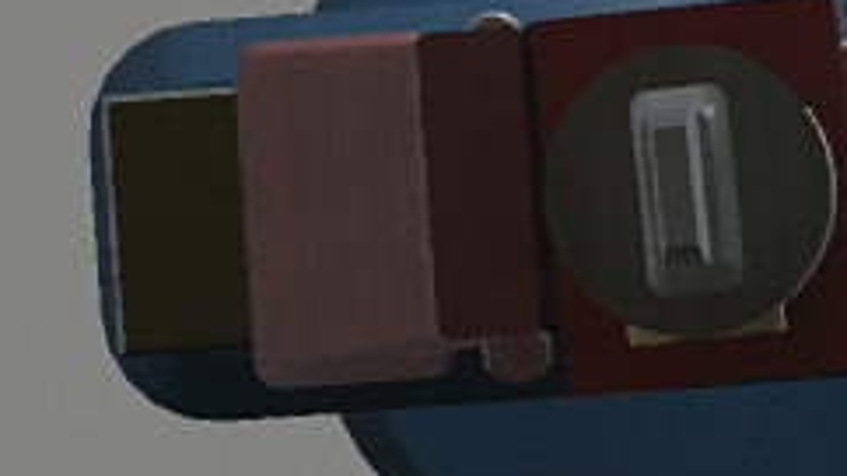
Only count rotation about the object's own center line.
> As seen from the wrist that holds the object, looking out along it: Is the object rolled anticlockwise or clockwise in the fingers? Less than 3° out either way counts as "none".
none
